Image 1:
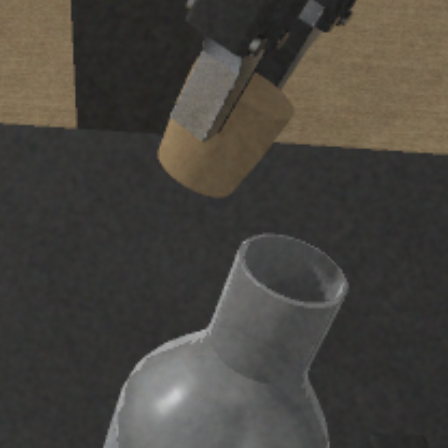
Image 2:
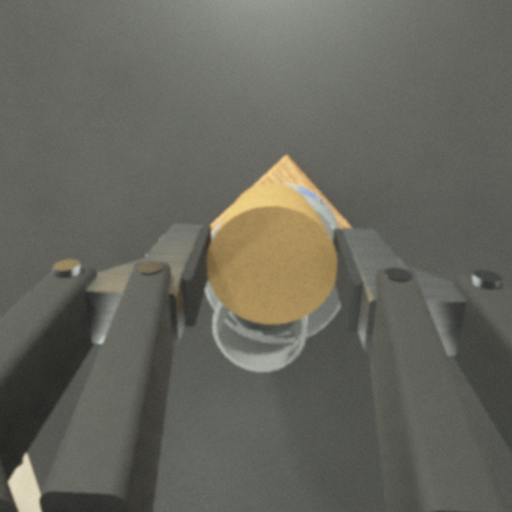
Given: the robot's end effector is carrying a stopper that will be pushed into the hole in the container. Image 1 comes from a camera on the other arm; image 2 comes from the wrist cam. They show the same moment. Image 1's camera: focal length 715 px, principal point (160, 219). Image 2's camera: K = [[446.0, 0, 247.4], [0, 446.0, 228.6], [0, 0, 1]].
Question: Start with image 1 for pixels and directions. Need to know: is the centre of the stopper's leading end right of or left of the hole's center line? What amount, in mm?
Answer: Left, 34.9 mm
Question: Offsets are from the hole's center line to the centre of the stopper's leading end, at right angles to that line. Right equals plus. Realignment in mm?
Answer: 34.9 mm
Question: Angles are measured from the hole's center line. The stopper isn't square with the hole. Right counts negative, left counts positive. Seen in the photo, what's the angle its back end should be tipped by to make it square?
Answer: 11°
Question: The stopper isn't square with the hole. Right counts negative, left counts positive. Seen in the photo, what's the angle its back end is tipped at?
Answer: -11°
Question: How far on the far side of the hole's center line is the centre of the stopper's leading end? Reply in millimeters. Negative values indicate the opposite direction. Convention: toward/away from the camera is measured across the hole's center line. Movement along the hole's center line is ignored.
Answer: +12.9
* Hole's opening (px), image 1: (293, 267)
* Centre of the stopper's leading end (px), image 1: (196, 169)
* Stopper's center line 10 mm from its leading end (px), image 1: (212, 141)
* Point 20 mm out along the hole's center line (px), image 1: (319, 208)
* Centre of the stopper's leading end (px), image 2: (271, 223)
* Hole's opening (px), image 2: (259, 328)
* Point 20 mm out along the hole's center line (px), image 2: (251, 356)
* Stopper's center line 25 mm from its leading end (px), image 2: (271, 261)
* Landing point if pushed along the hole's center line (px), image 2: (274, 217)
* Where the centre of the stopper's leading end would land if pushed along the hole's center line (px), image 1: (185, 201)
